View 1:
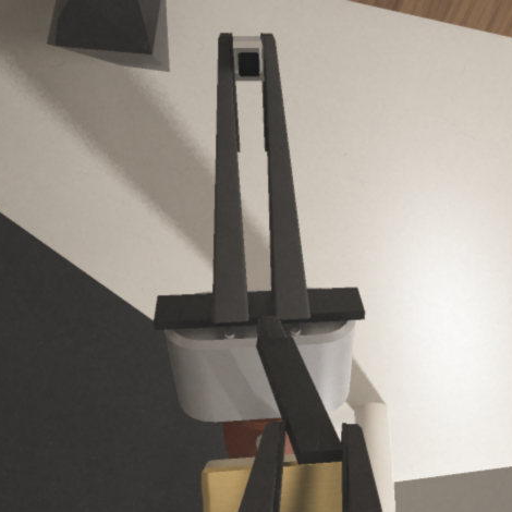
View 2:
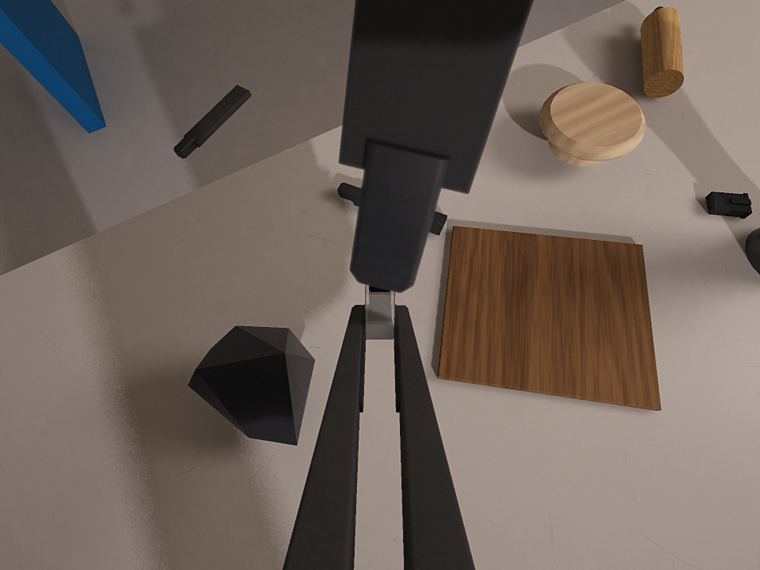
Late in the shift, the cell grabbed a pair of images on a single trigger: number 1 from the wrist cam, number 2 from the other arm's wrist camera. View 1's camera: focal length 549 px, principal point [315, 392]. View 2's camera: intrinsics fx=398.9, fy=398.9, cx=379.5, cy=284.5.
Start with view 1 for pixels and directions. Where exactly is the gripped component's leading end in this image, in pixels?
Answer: [266, 322]
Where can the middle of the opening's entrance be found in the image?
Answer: [249, 64]
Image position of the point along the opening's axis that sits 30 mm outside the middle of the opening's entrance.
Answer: [251, 85]
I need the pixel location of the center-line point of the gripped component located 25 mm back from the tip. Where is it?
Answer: [282, 362]
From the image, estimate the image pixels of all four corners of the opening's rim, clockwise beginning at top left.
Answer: [237, 52], [259, 52], [260, 76], [239, 76]
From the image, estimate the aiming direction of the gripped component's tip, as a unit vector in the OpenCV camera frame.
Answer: [-0.28, -0.61, 0.74]
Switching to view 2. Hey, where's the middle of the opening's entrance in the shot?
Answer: [380, 284]
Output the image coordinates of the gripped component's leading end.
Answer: [383, 273]
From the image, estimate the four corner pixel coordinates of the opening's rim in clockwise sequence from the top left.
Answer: [369, 277], [390, 277], [391, 292], [368, 291]
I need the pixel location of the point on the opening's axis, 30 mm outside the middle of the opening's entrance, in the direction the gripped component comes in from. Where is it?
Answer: [380, 209]
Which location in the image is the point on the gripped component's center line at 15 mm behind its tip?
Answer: [410, 148]
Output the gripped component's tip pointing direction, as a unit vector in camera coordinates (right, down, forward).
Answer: [-0.16, 0.77, 0.62]
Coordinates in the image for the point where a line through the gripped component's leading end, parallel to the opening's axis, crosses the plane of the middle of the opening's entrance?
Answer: [381, 492]
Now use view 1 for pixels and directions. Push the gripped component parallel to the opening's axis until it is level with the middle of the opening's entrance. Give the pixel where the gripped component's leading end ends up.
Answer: [259, 242]
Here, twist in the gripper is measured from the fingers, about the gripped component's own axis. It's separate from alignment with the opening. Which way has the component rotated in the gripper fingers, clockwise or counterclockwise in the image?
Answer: Clockwise
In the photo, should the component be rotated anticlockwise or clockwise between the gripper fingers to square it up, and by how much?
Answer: It should be rotated 10° anticlockwise between the fingers.
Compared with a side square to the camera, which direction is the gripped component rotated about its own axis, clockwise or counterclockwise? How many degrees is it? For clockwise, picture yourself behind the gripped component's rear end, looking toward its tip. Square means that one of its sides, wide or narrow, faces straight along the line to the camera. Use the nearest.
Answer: 27° clockwise
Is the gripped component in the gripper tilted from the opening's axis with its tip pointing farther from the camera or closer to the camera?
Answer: farther
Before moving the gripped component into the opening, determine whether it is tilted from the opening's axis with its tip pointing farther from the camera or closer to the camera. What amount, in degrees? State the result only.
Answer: 2° farther
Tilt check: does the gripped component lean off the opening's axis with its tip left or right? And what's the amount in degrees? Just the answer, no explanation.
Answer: 9° left
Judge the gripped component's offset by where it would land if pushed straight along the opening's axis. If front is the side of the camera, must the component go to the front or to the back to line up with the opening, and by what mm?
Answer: To the front, 69.3 mm.
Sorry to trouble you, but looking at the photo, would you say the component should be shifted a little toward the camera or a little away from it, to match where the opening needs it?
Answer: toward
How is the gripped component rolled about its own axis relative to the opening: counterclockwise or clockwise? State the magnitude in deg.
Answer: 10° clockwise
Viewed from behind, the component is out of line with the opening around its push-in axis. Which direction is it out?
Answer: Clockwise
